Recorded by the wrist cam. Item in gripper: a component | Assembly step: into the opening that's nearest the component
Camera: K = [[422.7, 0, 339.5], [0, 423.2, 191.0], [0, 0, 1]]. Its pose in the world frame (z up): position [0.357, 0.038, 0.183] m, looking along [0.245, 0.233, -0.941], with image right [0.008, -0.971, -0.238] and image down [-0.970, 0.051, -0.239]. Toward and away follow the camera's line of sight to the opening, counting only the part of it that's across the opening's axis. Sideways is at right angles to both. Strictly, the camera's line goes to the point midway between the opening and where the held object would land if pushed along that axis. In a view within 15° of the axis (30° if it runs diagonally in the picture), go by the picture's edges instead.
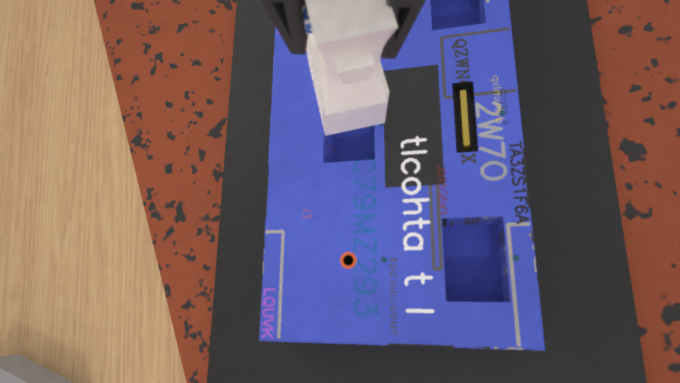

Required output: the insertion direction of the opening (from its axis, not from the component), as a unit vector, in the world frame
[0.00, 0.00, -1.00]
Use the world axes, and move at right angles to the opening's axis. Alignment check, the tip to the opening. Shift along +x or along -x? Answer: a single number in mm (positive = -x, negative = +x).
2.1
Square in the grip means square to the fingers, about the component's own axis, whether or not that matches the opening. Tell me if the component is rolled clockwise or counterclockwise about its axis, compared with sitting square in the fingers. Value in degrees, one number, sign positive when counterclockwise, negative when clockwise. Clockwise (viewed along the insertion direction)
17
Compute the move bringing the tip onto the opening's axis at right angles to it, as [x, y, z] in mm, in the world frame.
[-2.1, 3.8, 0.0]
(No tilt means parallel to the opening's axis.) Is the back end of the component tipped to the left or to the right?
right
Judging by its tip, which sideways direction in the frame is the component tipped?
Left
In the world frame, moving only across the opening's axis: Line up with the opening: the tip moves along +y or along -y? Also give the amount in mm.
3.8 mm +y
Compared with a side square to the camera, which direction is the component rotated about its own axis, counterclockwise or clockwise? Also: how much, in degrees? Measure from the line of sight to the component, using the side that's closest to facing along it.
11 degrees counterclockwise
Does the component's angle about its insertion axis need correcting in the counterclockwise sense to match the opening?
No.
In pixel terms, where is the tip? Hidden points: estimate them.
x=345, y=95
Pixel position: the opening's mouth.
x=348, y=126
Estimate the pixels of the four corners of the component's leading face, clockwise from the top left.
x=311, y=68, x=363, y=57, x=382, y=123, x=326, y=135
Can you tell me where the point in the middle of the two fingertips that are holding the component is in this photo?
x=344, y=41
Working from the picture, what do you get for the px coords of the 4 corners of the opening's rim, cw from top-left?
x=324, y=96, x=373, y=90, x=374, y=159, x=323, y=162
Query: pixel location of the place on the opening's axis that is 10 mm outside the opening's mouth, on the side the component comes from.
x=342, y=116
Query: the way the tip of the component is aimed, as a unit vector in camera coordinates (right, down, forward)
[0.03, 0.32, 0.95]
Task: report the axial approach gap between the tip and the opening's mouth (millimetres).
21.4
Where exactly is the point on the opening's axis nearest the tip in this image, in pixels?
x=334, y=102
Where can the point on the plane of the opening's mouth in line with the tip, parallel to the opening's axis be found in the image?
x=358, y=120
